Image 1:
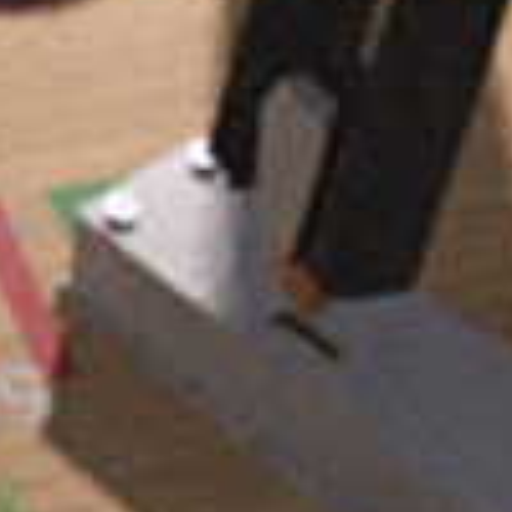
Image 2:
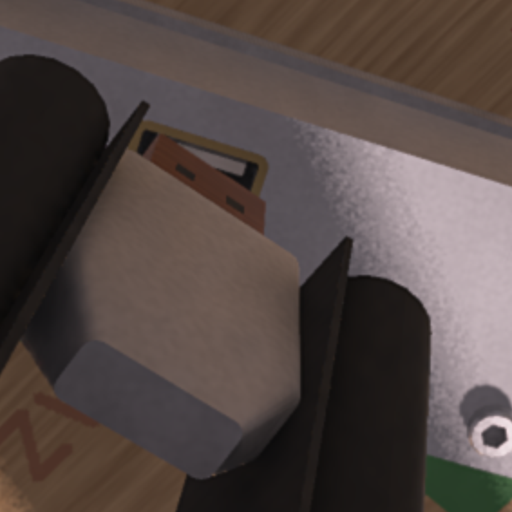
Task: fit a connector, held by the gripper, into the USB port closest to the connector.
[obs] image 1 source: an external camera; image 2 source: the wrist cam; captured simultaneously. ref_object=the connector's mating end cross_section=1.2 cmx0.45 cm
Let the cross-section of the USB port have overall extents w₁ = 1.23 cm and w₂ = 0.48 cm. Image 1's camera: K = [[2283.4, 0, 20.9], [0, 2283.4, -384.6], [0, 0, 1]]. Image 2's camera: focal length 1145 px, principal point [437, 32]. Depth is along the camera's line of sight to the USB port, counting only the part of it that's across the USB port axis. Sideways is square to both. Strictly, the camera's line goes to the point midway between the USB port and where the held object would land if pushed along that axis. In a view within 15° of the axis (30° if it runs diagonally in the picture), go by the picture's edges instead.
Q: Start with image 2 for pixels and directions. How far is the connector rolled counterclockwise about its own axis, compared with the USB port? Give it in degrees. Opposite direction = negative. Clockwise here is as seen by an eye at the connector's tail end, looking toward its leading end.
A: -18

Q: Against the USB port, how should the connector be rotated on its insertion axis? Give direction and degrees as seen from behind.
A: Anticlockwise 18°

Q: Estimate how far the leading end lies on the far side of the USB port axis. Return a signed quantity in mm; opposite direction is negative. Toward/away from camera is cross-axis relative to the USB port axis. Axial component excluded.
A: -3.0

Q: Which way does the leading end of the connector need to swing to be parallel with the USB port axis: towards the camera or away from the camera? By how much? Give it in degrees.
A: towards, 4°

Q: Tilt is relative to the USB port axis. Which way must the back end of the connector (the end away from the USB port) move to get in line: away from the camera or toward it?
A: Away from the camera

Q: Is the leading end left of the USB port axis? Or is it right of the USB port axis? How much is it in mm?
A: right, 1.1 mm

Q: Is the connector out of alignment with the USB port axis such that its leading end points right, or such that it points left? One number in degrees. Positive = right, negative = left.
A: -3
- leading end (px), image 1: [297, 291]
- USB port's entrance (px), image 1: [306, 337]
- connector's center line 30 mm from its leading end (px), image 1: [309, 144]
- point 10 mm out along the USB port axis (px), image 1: [314, 291]
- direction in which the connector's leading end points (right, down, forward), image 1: [-0.01, 0.89, 0.45]
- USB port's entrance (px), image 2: [195, 167]
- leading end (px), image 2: [200, 185]
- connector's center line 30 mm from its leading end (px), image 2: [165, 339]
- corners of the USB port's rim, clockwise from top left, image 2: [143, 128], [260, 164], [246, 205], [130, 170]
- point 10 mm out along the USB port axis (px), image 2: [179, 206]
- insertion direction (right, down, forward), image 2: [-0.05, -0.26, 0.96]
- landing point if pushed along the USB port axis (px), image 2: [215, 145]
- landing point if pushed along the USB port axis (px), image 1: [288, 341]

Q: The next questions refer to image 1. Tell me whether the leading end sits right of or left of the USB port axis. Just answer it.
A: left

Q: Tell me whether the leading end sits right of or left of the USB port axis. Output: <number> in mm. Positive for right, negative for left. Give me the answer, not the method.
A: -2.7

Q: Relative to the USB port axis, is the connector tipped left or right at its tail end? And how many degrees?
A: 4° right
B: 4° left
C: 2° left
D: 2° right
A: B

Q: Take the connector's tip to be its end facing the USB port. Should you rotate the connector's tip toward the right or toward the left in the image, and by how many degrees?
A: Toward the left, 4°
